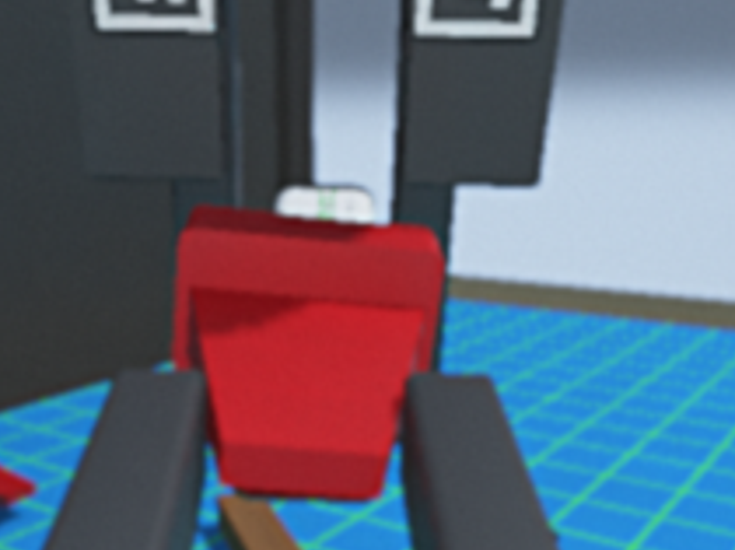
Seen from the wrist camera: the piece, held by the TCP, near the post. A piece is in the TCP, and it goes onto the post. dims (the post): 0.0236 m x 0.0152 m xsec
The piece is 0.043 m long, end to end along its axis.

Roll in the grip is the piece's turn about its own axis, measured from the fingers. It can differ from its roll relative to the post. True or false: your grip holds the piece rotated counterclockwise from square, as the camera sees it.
False
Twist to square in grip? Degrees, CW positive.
-5.0°
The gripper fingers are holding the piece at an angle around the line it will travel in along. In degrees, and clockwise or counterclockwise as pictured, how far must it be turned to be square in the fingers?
5.0 degrees, counterclockwise
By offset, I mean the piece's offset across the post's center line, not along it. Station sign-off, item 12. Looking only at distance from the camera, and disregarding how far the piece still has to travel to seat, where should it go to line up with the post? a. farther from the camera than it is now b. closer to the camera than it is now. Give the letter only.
a
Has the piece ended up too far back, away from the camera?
No
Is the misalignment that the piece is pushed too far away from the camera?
No
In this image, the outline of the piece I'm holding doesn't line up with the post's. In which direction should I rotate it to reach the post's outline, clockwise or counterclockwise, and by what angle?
Counterclockwise, 5.0°.
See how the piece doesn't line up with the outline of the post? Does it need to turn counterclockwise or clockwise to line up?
counterclockwise
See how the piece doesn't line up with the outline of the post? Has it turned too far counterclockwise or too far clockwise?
clockwise
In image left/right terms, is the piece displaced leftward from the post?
Yes
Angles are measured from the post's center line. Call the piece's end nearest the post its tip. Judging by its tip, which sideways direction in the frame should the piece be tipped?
Right
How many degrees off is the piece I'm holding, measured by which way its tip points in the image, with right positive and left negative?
-2.1°
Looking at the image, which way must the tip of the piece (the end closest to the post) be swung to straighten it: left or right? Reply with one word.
right
